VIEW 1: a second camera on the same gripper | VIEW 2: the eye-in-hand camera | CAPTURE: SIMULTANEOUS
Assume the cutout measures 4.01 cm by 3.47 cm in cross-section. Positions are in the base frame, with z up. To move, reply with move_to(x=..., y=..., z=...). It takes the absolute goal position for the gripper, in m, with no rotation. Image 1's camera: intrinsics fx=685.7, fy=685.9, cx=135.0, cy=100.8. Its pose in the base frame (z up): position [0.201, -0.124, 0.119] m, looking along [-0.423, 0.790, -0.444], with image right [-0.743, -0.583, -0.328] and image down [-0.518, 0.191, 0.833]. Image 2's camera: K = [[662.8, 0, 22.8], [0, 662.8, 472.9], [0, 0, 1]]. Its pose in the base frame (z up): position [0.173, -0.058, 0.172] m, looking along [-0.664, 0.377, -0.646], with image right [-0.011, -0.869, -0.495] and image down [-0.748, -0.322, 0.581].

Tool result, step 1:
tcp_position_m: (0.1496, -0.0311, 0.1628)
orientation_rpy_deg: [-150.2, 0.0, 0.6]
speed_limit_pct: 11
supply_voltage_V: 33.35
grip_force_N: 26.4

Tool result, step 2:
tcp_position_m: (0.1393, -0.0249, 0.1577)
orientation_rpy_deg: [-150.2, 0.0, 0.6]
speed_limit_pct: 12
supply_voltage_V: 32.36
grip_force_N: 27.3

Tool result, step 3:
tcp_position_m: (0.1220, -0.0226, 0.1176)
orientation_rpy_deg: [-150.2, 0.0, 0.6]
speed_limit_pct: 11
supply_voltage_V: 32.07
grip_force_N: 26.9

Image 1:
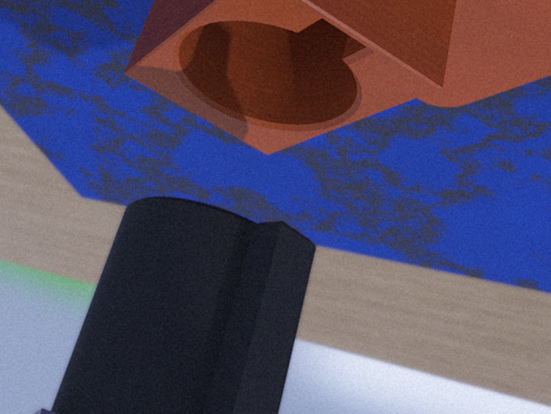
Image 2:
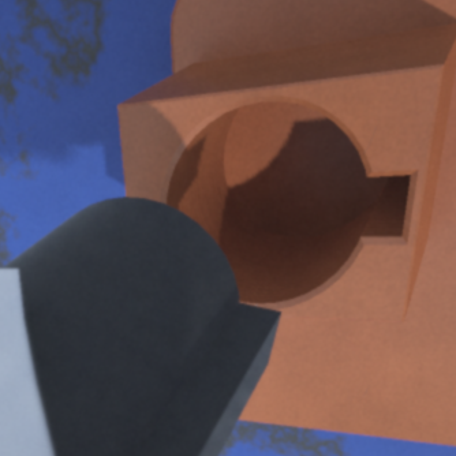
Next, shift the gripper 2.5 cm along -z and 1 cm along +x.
move_to(x=0.1320, y=-0.0226, z=0.0926)
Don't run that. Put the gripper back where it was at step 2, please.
move_to(x=0.1393, y=-0.0249, z=0.1577)
